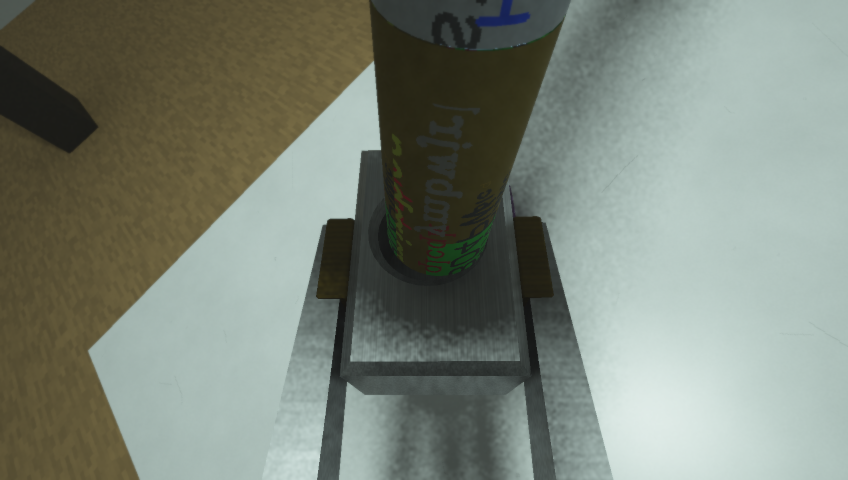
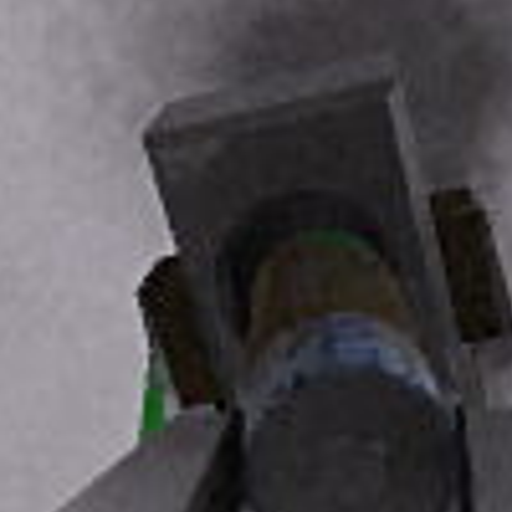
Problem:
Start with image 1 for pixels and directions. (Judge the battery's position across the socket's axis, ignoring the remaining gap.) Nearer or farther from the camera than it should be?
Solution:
nearer

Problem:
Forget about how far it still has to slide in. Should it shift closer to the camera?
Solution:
No

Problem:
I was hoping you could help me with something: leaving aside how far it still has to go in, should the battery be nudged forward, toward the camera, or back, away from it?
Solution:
back

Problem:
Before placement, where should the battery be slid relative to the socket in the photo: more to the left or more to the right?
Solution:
It should be slid more to the left.

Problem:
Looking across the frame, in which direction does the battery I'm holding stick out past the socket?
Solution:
To the right.

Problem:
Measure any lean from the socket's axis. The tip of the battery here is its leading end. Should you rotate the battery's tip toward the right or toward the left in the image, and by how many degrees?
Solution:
Toward the right, 4°

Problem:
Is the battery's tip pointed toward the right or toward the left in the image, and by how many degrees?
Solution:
Toward the left, 4°

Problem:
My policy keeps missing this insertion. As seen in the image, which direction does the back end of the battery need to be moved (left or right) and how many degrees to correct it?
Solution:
Left, 4 degrees

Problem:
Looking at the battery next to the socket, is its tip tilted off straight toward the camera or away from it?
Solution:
Its tip is tilted off toward the camera.

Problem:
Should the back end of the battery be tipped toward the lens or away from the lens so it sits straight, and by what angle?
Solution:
Toward the lens, 2°

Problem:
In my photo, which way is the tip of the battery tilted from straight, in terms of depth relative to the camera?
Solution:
Toward the camera
